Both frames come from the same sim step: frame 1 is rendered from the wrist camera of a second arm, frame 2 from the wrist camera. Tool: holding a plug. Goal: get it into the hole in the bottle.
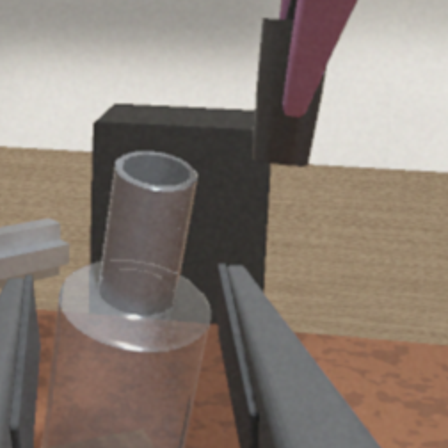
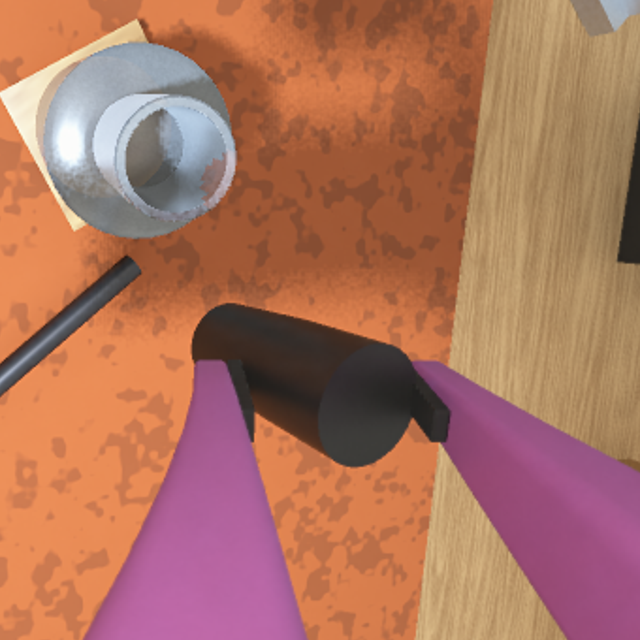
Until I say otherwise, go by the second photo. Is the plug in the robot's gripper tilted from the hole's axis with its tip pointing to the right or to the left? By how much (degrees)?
Left, 18 degrees
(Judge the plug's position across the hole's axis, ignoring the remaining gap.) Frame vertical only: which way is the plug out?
Toward the bottom
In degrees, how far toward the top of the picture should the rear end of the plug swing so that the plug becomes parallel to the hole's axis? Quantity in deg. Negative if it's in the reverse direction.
-2
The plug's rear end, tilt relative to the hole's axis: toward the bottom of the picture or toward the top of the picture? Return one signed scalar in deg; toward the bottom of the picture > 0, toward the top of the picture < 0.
-2
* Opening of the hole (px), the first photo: (156, 169)
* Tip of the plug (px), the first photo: (280, 161)
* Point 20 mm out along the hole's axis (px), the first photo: (166, 103)
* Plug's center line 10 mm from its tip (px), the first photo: (284, 127)
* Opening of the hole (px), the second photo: (176, 160)
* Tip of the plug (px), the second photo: (226, 342)
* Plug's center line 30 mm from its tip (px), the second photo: (326, 387)
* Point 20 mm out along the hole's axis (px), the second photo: (200, 171)
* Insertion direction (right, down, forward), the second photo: [-0.17, -0.30, 0.94]
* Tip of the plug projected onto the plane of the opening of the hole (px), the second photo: (221, 337)
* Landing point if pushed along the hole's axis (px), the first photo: (277, 172)
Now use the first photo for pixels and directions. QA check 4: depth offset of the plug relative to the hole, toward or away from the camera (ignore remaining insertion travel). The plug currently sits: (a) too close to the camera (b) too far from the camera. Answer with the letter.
b
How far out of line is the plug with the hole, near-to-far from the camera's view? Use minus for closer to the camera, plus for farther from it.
+13 mm
